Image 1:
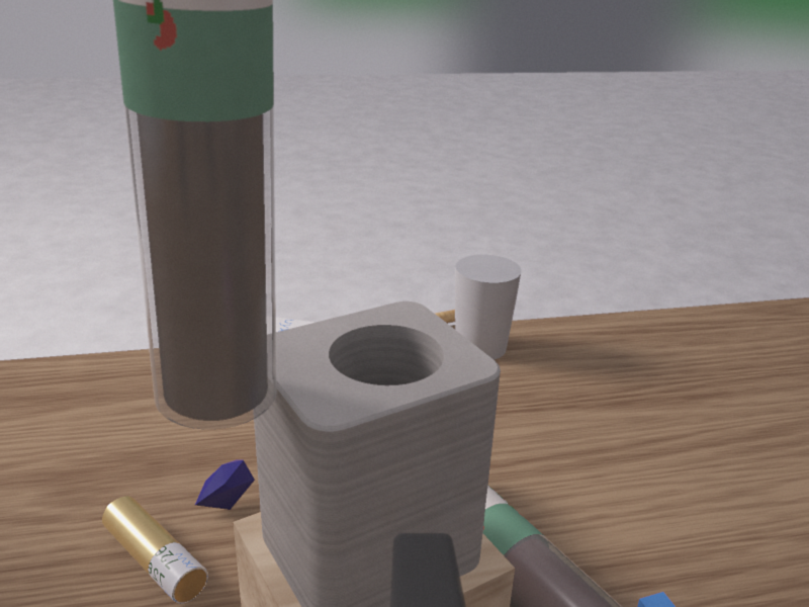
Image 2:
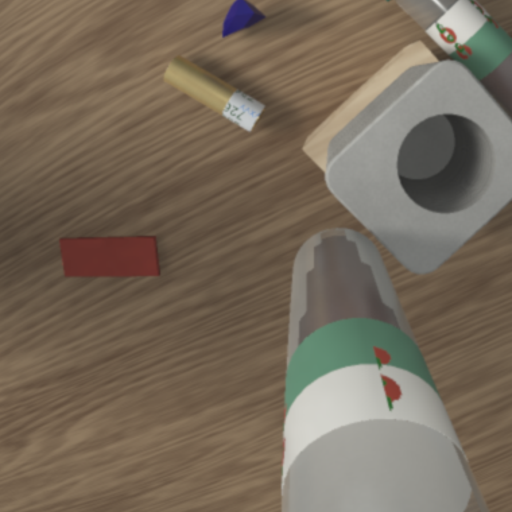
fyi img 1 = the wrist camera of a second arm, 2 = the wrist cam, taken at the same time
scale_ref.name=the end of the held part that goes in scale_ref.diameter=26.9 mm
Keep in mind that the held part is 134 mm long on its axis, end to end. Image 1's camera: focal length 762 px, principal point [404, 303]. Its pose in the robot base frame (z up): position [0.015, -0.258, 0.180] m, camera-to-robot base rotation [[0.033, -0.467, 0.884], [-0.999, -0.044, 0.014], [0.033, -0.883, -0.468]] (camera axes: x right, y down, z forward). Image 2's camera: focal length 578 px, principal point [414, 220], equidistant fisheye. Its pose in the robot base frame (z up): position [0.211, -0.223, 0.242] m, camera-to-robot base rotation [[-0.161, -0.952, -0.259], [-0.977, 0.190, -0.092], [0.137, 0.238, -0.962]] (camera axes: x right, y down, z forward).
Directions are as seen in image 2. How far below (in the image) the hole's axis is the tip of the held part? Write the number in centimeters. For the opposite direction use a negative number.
+3.08
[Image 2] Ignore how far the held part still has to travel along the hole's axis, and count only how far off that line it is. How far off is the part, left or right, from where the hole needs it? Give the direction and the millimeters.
32.7 mm left
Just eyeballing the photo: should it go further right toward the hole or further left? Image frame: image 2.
It should go further right.
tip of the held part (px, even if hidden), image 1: [216, 396]
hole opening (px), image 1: [386, 353]
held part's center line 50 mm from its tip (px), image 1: [205, 187]
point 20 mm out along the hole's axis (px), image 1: [388, 283]
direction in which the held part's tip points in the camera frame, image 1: [-0.07, 0.88, 0.47]
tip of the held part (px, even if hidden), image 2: [338, 271]
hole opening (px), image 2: [447, 164]
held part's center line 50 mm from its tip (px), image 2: [350, 344]
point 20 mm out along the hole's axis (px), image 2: [461, 175]
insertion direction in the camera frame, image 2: [-0.14, -0.24, 0.96]
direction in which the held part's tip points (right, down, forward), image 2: [-0.18, -0.24, 0.96]
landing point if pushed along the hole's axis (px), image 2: [338, 268]
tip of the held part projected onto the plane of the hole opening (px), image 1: [217, 403]
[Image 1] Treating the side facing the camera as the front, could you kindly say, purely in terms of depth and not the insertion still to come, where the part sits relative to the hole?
In front of it
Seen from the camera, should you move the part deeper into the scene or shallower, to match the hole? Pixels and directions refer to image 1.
Deeper
